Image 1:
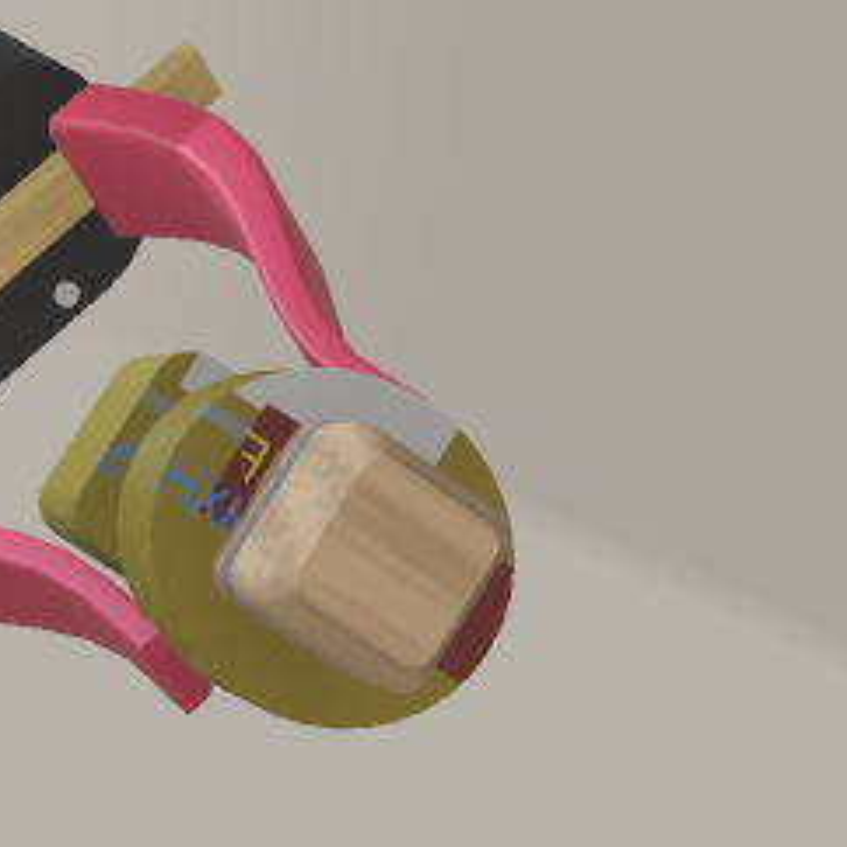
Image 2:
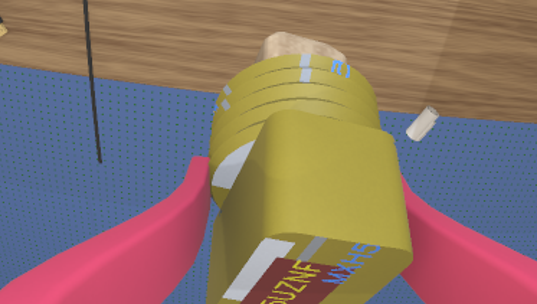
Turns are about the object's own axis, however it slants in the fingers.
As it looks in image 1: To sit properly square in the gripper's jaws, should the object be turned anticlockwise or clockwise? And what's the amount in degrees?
Clockwise, 16°
